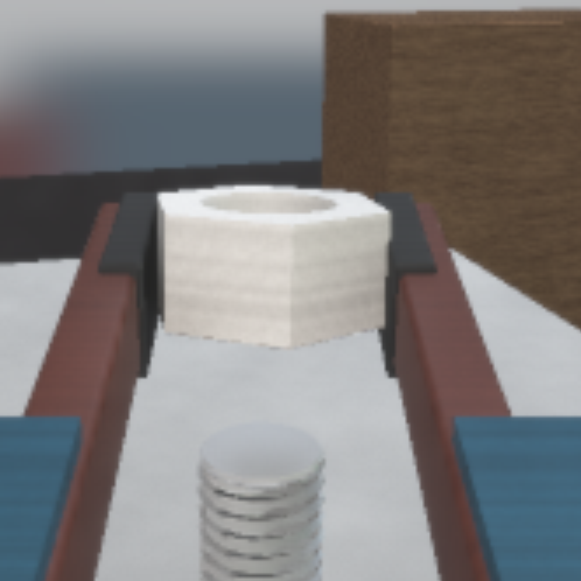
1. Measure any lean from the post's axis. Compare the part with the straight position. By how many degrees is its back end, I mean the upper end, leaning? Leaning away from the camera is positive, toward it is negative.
+5°
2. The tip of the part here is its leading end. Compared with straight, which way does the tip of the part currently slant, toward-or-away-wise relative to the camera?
Toward the camera
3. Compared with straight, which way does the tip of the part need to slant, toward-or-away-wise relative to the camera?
Away from the camera
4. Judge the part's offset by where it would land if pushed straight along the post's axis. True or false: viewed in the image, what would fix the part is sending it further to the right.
False
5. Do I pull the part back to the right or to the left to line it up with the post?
left
